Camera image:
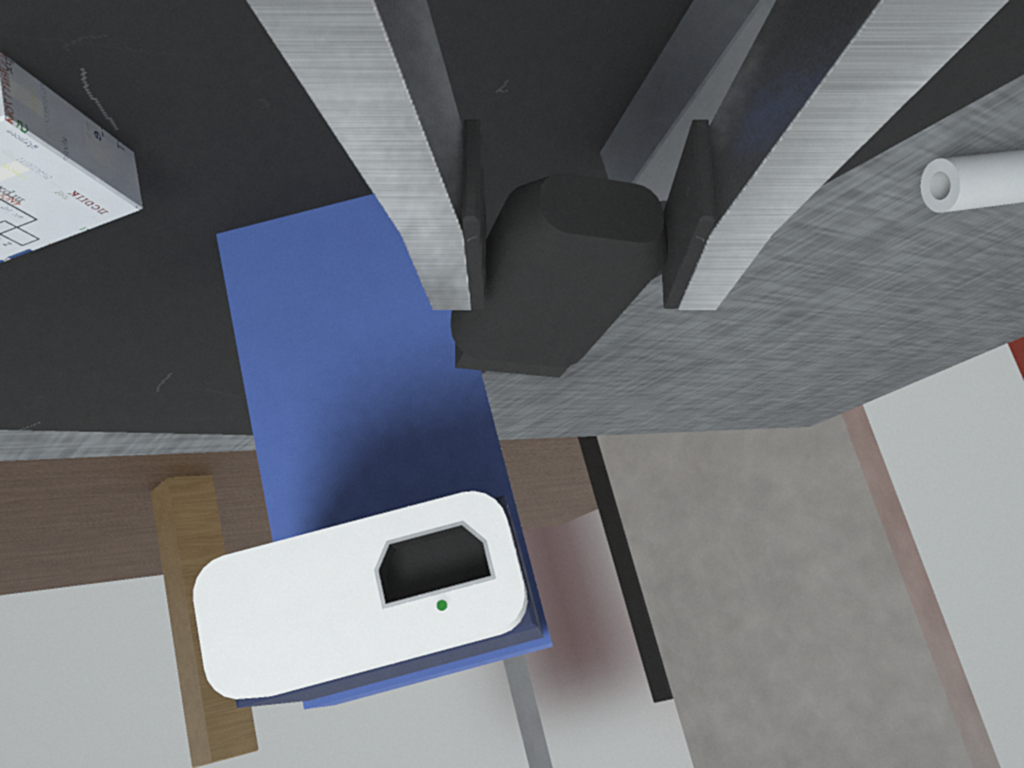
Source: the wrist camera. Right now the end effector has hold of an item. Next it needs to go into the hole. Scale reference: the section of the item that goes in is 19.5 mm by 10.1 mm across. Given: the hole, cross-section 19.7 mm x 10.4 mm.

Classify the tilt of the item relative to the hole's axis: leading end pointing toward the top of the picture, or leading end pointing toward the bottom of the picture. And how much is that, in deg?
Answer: down, 5°
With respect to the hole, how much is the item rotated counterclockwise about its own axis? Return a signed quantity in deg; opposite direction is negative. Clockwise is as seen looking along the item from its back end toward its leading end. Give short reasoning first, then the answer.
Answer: Across its leading end, its midline runs from [454, 342] to [558, 352]
Matched to the hole, that would run from [456, 355] to [556, 340]
So it's rolled about 14° clockwise
Final answer: -14
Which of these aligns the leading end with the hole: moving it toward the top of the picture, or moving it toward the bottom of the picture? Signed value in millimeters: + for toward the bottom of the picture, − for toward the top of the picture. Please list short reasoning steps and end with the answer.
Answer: Leading end at [507, 347], hole at [432, 562]
Gap along the axis ≈ 11.0 mm
Pushed straight in, it lands at [510, 366]
Its miss has a component of 195.1 px toward the top of the picture
Scale that way ≈ 5.24 px/mm
Offset = 195.1 / 5.24 = 37.2 mm
Final answer: 37.2
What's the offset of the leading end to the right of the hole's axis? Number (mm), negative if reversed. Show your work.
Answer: Leading end at [507, 347], hole at [432, 562]
Gap along the axis ≈ 11.0 mm
Pushed straight in, it lands at [510, 366]
Its miss has a component of 76.0 px right
Scale that way ≈ 5.33 px/mm
Offset = 76.0 / 5.33 = 14.3 mm
Final answer: 14.3
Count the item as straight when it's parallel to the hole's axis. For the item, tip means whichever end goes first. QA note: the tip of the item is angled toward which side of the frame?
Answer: Left
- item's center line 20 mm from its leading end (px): [539, 300]
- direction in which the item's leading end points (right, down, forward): [-0.27, 0.35, 0.90]
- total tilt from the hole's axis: 19°
